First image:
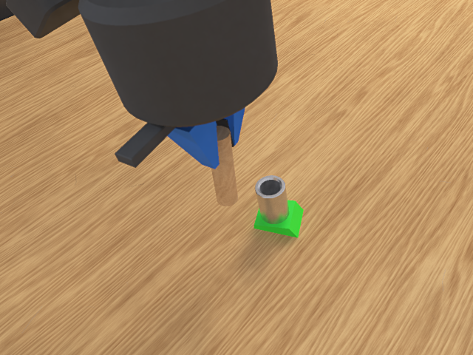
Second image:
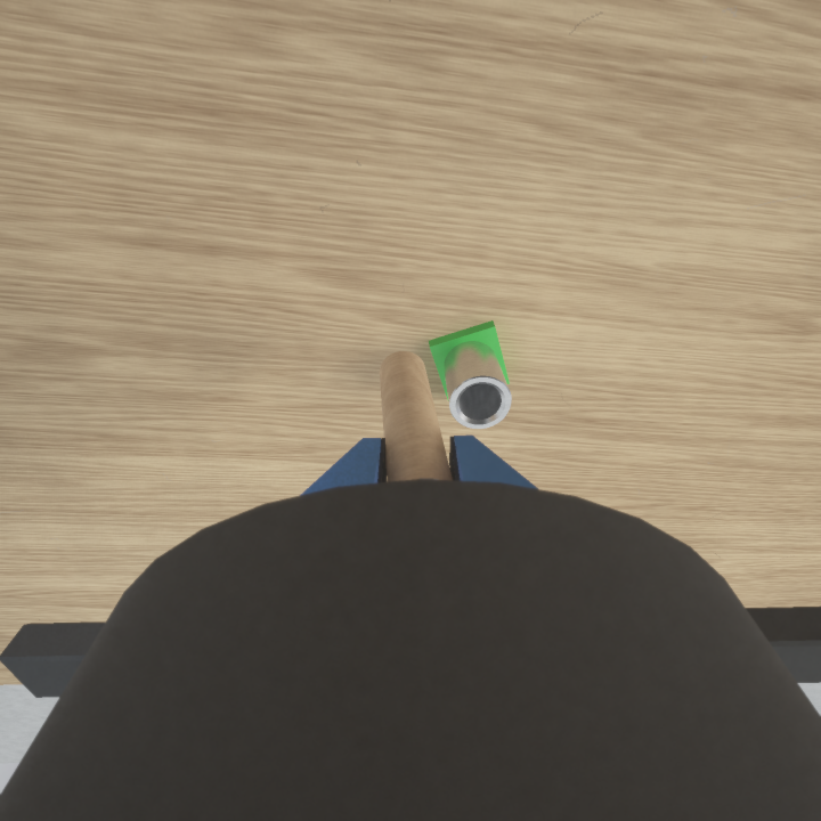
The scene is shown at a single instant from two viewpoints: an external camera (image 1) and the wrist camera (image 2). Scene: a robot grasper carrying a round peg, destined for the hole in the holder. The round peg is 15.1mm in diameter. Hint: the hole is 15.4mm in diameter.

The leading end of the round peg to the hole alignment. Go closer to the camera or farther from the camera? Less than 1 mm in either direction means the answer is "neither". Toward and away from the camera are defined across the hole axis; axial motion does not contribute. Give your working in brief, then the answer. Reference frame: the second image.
The second image: tip at [402, 371], hole at [480, 404]
The first image: tip at [227, 198], hole at [269, 186]
Let g be the gap along the axis, d the offset away from the second image's camera, and s the offset to the right in the second image
s ≈ -25.0 mm
In the second image it looks -16.6 mm out along the axis: 0.53 g + 0.84 d + 0.12 s = -16.6
In the first image it looks -2.9 mm out along the axis: 0.68 g - 0.37 d + 0.63 s = -2.9
Solving: g = 7.5 mm, d = -20.9 mm
So: farther

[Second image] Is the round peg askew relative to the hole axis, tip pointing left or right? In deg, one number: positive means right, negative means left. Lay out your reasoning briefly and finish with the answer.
Tip at [402, 371]
30 mm back along its center line: [411, 427]
If it were straight, that would be at [400, 422]
The difference has a component of 9.0 px right
At about 3.69 px/mm, that's 9.0 / 3.69 = 2.4 mm
Its rear end leans asin(2.4 / 30) = 5° that way, so its tip points left
So: -5

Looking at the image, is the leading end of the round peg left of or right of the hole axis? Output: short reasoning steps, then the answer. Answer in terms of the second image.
Tip at [402, 371], hole at [480, 404]
Gap along the axis ≈ 7.6 mm
Pushed straight in, it lands at [402, 361]
Its miss has a component of 71.6 px left
Scale that way ≈ 2.86 px/mm
Offset = 71.6 / 2.86 = 25.0 mm
So: left

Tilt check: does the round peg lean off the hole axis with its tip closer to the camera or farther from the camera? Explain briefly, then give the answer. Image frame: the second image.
If it were straight, the round peg would be seen about 27° from end-on
It's seen about 31° from end-on
Its rear end leans 31 - 27 = 4° farther from the camera, so its tip points closer to the camera
So: closer
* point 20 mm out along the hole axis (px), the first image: [266, 166]
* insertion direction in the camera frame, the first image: [0.19, 0.68, 0.71]
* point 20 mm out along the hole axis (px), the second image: [489, 436]
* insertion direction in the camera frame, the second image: [0.00, -0.53, 0.85]
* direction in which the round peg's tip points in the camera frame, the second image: [-0.09, -0.58, 0.81]
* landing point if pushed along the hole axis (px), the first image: [229, 205]
